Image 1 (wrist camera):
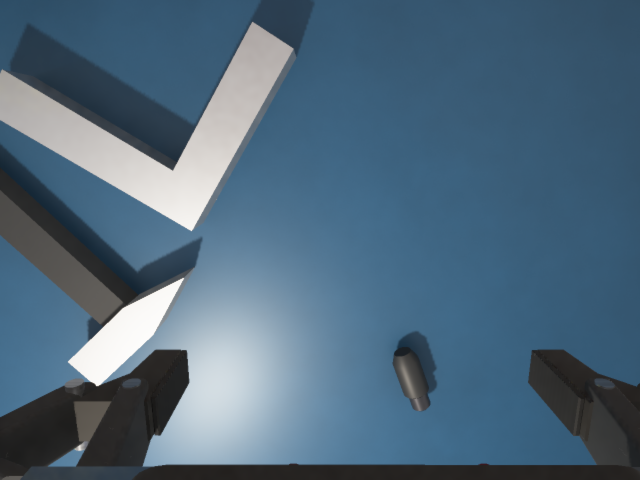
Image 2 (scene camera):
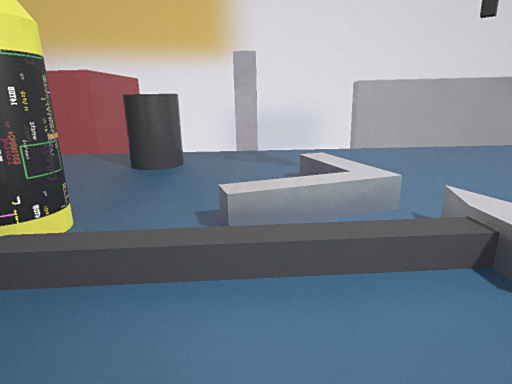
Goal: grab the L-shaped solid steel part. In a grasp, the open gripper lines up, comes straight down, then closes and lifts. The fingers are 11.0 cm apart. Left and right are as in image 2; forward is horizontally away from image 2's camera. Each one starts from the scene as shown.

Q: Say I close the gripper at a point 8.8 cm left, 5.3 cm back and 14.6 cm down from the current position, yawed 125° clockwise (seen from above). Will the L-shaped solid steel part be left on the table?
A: Yes.

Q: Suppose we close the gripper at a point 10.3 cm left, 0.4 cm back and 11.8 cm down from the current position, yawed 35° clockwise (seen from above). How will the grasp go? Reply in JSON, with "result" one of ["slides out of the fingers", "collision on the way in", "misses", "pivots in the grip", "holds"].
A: {"result": "misses"}
